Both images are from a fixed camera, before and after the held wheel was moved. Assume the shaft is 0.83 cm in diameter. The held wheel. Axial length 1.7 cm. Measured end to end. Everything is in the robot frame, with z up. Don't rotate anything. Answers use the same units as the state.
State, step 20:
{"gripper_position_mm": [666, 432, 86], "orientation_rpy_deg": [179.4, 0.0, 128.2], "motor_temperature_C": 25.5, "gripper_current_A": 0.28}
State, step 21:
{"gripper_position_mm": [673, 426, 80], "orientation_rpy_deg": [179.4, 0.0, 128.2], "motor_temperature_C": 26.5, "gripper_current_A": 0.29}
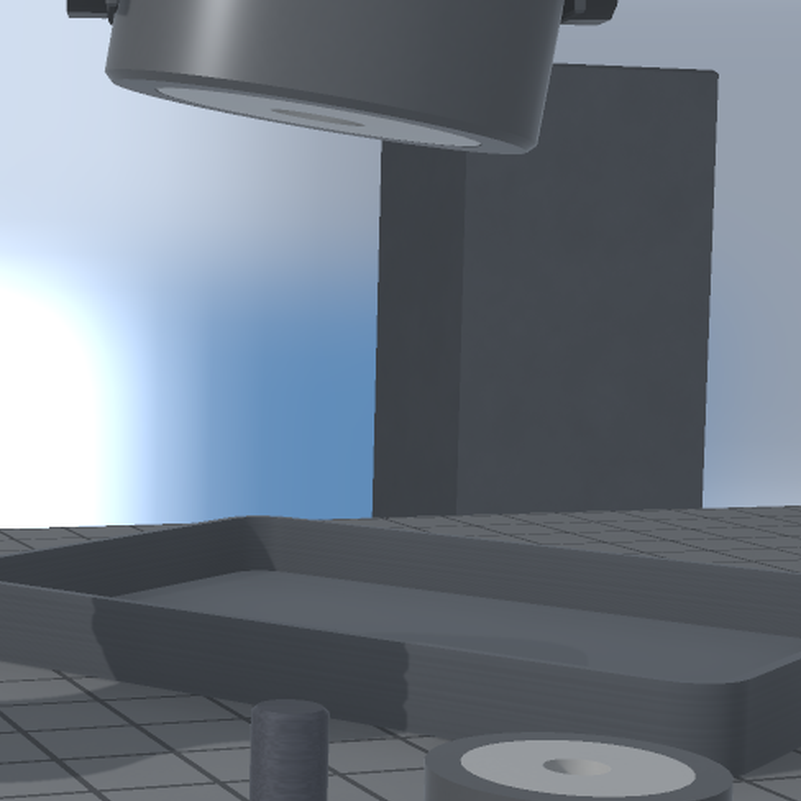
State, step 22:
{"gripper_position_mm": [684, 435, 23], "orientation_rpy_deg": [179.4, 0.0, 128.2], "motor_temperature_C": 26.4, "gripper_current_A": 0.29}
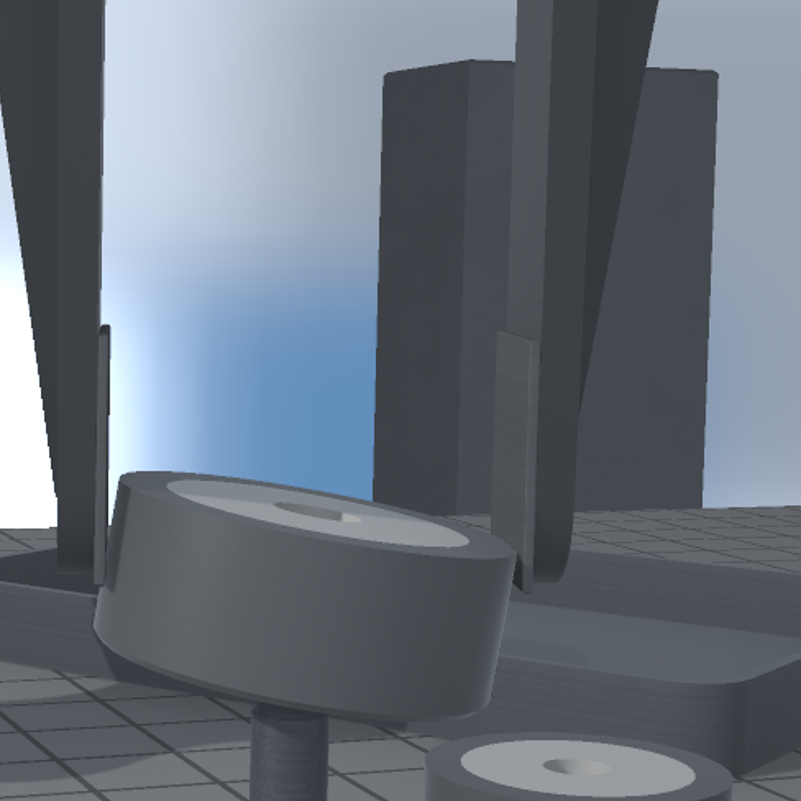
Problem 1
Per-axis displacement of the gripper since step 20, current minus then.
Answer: [18, 3, -63]
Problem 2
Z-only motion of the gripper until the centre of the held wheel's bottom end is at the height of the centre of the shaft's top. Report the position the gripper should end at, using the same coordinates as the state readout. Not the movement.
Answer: [684, 435, 19]
